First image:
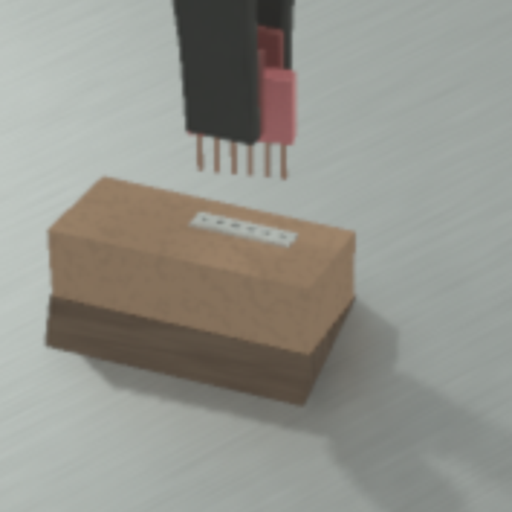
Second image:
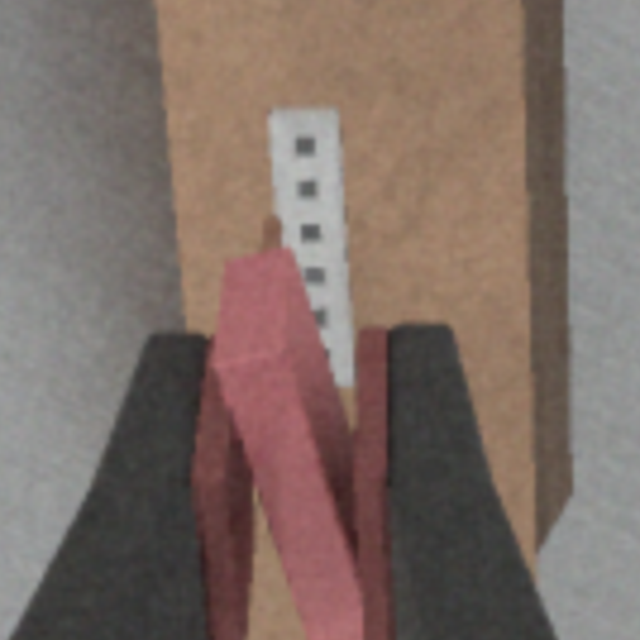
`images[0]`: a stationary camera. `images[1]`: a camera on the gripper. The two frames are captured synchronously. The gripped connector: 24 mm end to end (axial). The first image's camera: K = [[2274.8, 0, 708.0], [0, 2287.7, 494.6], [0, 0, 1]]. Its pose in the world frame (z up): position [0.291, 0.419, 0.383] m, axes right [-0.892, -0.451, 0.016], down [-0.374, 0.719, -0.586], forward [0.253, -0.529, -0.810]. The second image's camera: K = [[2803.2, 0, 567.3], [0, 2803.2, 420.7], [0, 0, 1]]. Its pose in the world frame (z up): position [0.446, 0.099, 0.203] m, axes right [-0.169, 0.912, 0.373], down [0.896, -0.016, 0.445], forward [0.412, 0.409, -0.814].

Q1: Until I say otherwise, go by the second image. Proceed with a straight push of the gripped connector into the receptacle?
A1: No. Twist the gripped connector 12.6° clockwise, as seen from its back end. Then push it straight in.

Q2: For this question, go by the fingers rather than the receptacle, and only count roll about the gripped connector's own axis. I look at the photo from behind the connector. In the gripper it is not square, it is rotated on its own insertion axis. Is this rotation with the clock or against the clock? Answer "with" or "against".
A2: against

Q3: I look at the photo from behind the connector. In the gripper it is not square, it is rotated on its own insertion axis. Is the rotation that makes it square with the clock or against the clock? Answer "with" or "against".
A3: with
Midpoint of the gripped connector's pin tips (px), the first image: (242, 174)
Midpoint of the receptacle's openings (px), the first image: (243, 227)
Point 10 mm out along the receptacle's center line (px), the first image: (242, 185)
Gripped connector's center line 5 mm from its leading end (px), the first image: (242, 152)
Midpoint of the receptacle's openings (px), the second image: (312, 255)
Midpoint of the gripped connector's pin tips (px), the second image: (309, 333)
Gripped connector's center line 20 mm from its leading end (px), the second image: (300, 477)
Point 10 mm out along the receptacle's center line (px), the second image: (308, 317)
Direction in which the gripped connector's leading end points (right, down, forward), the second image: [-0.05, -0.48, 0.87]
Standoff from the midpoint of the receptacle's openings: 12.7 mm
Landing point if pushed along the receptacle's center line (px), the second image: (314, 255)
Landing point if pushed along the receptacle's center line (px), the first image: (243, 227)

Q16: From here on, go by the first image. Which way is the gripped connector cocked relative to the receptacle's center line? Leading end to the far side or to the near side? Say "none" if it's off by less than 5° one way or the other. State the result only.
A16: none
